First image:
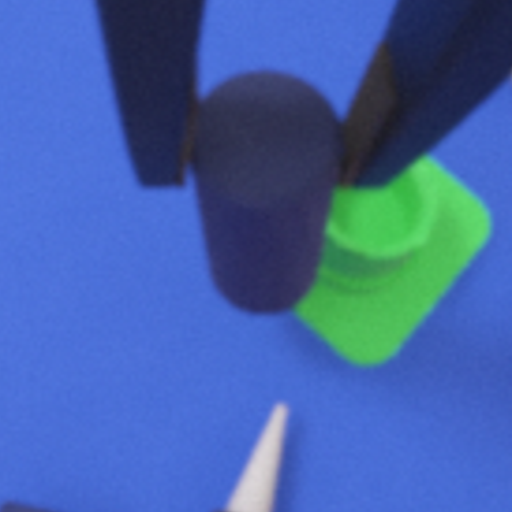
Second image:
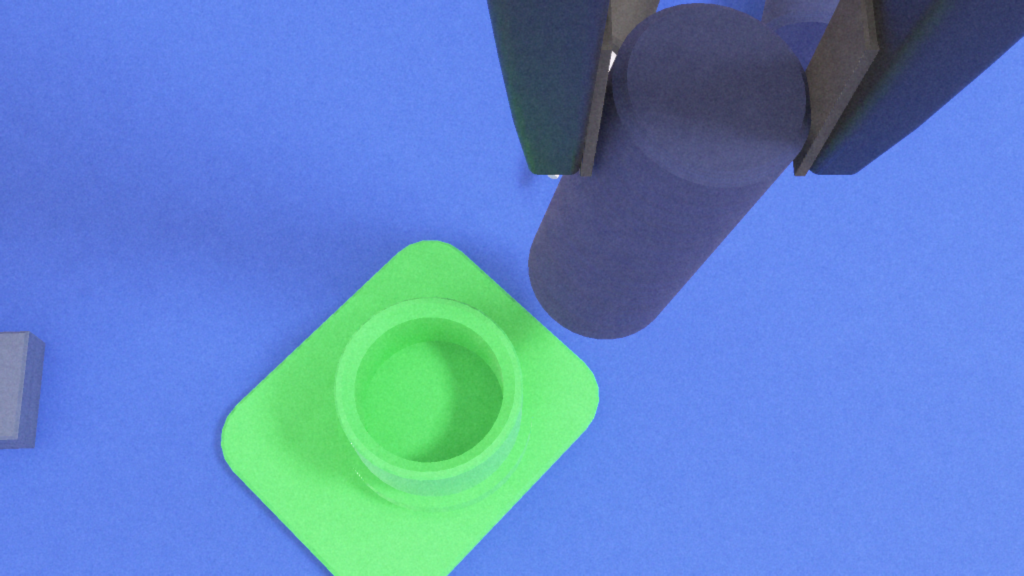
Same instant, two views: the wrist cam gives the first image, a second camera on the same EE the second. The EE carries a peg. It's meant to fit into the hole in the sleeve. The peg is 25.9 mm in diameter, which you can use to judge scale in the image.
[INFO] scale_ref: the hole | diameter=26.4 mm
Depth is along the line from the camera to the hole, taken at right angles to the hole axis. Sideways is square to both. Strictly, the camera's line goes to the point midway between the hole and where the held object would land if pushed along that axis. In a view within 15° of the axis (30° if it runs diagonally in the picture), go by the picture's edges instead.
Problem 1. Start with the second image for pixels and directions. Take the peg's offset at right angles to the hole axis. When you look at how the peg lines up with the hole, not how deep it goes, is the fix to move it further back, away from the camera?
No
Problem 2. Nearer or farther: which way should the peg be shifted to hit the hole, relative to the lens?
Nearer
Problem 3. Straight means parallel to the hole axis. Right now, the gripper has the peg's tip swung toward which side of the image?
Left
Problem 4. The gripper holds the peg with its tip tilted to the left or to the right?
The tip is tilted to the left.
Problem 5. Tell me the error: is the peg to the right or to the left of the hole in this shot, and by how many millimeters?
To the right, 29.6 millimeters
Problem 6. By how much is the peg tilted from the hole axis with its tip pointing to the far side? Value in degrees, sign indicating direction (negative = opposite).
-0.2
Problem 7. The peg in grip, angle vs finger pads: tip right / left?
left
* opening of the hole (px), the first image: (375, 195)
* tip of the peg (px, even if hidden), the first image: (263, 264)
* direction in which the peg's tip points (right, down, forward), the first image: [0.15, 0.31, 0.94]
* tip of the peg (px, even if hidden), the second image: (598, 272)
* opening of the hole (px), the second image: (428, 385)
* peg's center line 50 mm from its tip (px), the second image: (679, 146)
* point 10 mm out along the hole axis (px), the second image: (424, 370)
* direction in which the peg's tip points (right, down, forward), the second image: [-0.15, 0.33, 0.93]
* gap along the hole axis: 4.1 mm
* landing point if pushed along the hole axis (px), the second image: (596, 280)
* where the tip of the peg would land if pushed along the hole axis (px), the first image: (261, 269)
